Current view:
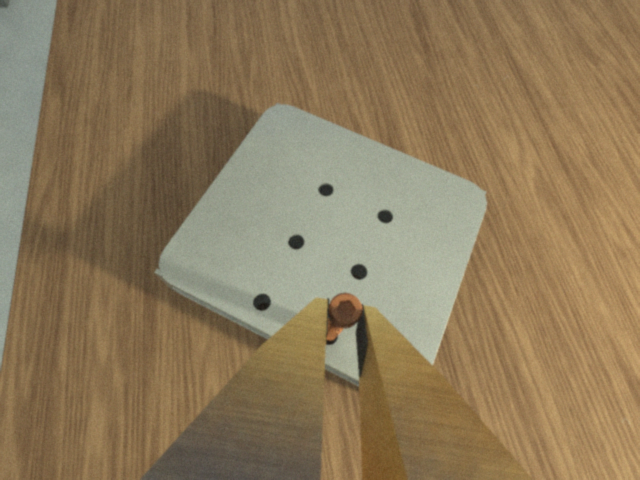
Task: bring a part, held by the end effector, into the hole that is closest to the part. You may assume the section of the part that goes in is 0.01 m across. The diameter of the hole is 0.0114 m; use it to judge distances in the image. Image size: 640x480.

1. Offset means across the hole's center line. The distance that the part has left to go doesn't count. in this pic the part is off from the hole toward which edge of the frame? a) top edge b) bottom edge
a
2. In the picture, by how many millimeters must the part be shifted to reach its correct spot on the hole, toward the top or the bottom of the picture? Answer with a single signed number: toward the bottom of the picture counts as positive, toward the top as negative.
+1 mm
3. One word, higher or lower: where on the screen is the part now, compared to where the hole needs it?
higher
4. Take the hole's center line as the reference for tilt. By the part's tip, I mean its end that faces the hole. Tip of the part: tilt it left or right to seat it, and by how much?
Right by 2°
